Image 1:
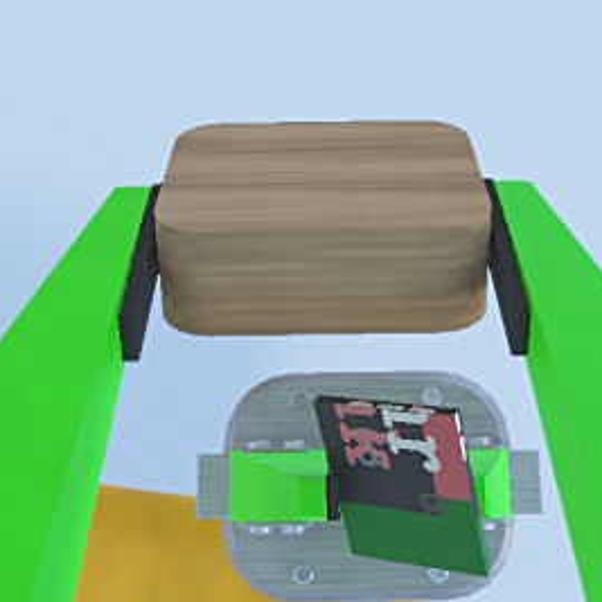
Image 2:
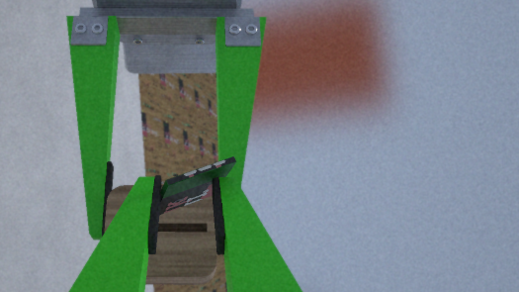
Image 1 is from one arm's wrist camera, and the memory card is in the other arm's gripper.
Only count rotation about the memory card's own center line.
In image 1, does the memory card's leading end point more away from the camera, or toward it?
toward
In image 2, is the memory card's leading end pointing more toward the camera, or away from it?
away
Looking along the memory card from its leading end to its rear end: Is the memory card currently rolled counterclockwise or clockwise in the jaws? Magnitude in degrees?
24° clockwise
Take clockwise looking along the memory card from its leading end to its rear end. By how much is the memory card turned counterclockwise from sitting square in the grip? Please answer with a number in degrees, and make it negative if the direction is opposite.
-24
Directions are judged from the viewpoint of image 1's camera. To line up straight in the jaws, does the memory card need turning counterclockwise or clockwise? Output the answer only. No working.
counterclockwise
